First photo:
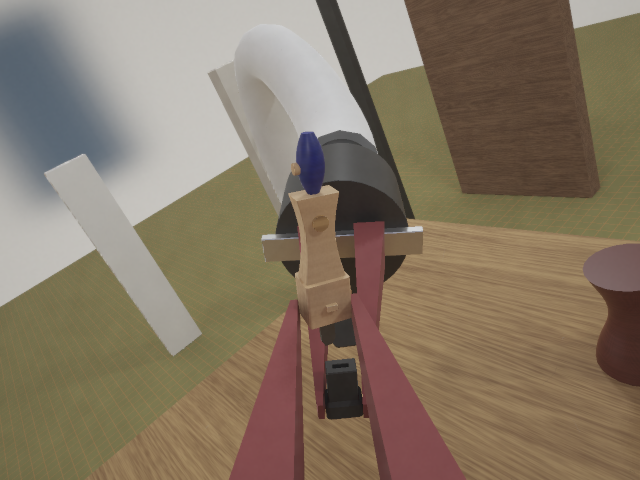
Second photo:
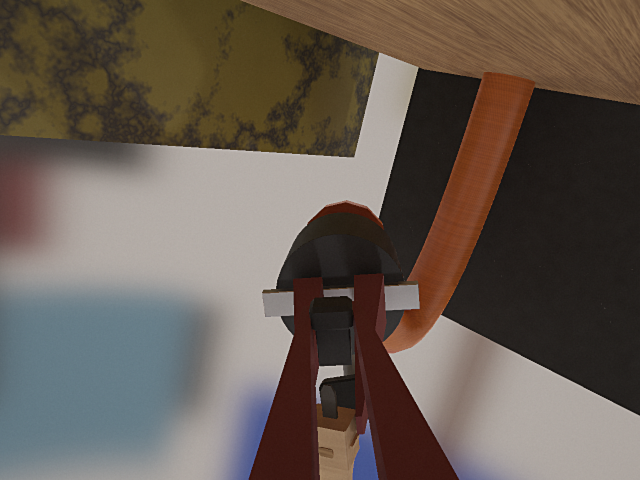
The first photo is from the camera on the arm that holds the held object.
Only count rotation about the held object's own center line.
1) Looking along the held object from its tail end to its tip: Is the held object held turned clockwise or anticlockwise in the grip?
Anticlockwise

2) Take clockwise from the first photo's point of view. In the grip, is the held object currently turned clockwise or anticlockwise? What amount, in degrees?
19 degrees anticlockwise

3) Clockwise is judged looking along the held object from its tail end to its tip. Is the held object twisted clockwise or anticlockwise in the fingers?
Anticlockwise

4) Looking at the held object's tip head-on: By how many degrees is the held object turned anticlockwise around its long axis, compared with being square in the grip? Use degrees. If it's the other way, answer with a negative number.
-19
